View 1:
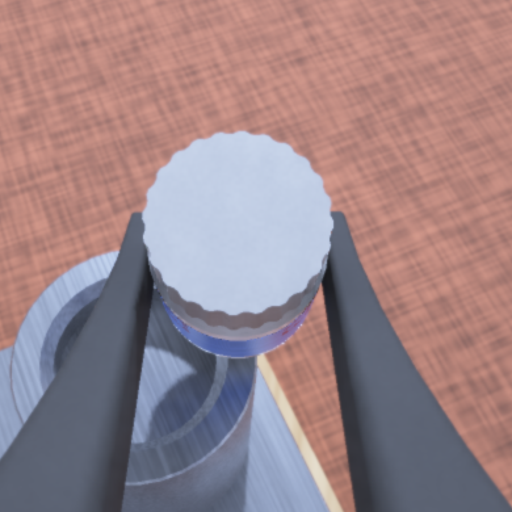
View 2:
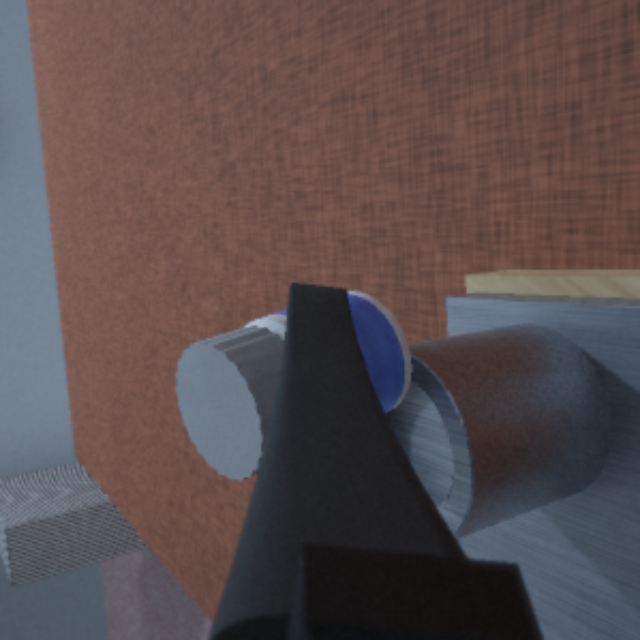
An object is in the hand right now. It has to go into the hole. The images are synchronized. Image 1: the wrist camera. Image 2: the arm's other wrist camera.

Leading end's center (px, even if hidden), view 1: (237, 283)
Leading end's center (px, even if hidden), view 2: (367, 350)
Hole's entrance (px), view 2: (400, 446)
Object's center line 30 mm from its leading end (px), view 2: (258, 394)
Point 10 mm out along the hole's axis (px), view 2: (362, 457)
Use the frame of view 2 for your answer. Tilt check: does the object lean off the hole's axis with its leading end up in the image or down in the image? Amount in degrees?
Up, 9 degrees
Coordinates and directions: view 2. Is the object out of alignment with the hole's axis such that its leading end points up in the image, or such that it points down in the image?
Up
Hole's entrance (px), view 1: (134, 357)
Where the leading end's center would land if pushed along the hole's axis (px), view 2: (385, 347)
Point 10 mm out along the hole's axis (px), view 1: (129, 335)
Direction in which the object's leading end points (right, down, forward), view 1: [0.00, 0.32, 0.95]
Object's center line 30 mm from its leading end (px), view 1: (237, 238)
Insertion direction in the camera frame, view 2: [0.86, -0.12, 0.50]
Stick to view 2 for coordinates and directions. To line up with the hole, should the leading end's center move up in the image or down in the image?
Down
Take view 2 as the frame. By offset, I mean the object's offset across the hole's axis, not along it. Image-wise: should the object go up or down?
Down
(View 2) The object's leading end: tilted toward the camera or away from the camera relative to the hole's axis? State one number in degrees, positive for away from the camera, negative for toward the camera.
9
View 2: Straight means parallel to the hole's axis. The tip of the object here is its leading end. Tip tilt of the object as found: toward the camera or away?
As found, the tip is tilted 9° away from the camera.
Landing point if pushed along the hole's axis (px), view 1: (237, 294)
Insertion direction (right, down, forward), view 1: [-0.02, 0.52, 0.85]
